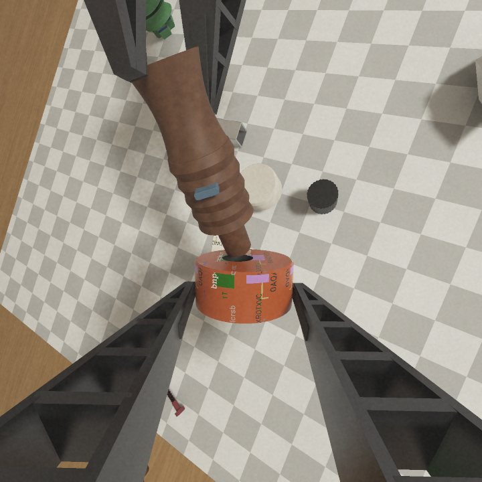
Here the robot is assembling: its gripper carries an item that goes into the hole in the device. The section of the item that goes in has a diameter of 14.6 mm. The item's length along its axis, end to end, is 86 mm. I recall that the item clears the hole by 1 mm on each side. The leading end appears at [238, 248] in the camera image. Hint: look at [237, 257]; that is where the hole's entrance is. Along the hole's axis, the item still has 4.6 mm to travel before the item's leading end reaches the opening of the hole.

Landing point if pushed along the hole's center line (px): [238, 256]
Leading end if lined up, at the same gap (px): [237, 249]
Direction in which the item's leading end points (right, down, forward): [0.28, 0.73, 0.62]
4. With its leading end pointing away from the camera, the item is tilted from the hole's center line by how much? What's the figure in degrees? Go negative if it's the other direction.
31
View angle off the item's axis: 50°
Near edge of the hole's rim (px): [237, 261]
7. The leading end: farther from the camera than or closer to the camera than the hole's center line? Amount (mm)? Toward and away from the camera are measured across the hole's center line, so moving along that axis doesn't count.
Can't tell exactly from this view: probably between 5.0 mm closer and 6.0 mm farther. A closer look or another angle would help.
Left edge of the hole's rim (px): [222, 257]
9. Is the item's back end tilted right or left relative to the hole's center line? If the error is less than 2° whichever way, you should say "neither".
Left
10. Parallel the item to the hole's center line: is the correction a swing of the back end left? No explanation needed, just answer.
No
